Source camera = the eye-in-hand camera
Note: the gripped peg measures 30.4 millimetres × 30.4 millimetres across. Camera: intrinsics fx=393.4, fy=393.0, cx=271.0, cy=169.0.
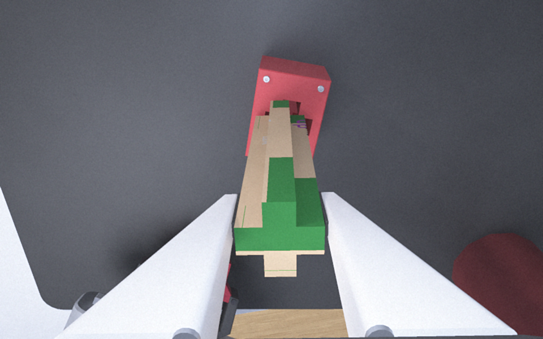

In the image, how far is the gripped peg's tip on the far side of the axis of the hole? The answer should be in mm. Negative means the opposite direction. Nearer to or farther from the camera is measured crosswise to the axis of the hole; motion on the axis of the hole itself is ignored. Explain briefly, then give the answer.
Tip at (280, 123), hole at (287, 123)
Gap along the axis ≈ 2.2 mm
Pushed straight in, it lands at (280, 122)
Its miss has a component of 1.2 px closer to the camera
Scale that way ≈ 1.49 px/mm
Offset = 1.2 / 1.49 = 0.8 mm
Final answer: -0.8
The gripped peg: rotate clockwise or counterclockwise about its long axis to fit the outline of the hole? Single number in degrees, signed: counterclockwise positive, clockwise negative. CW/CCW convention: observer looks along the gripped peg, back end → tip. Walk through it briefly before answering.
Across its tip, its midline runs from (256, 124) to (304, 123)
Matched to the hole, that would run from (256, 119) to (303, 127)
So it's rolled about 12° counterclockwise
Final answer: -12
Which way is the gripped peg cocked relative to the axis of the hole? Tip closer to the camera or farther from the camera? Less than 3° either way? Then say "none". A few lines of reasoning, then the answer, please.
Tip at (280, 123)
50 mm back along its center line: (280, 154)
If it were straight, that would be at (279, 155)
The difference has a component of 1.4 px closer to the camera
At about 1.77 px/mm, that's 1.4 / 1.77 = 0.8 mm
Its back end leans asin(0.8 / 50) = 1° that way, so its tip points farther from the camera
Final answer: none
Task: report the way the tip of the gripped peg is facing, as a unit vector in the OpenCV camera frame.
[0.02, -0.42, 0.91]
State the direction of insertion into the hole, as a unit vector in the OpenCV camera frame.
[0.02, -0.43, 0.90]
